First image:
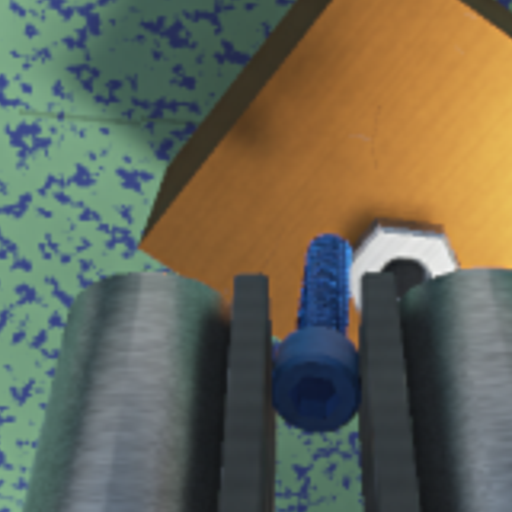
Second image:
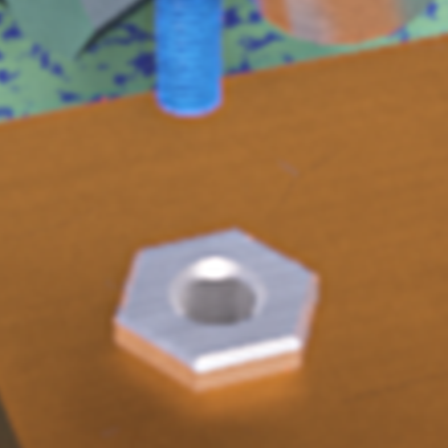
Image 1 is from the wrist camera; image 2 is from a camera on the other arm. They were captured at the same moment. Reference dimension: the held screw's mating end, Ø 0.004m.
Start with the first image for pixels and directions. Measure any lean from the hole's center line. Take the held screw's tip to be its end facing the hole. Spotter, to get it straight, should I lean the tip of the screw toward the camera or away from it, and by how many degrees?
Toward the camera, 4°
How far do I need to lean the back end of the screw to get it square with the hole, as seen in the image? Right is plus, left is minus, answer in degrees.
3°
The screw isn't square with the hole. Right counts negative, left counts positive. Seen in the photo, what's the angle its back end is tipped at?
3°
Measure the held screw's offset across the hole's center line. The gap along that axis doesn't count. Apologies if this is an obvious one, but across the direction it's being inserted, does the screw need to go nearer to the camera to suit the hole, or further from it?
further
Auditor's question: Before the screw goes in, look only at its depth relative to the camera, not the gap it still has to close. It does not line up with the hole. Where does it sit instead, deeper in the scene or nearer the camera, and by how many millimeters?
Nearer the camera, 8 mm
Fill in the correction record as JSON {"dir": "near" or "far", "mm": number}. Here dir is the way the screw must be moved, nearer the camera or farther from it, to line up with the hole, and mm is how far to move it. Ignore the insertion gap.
{"dir": "far", "mm": 8}
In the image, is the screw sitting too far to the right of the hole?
No
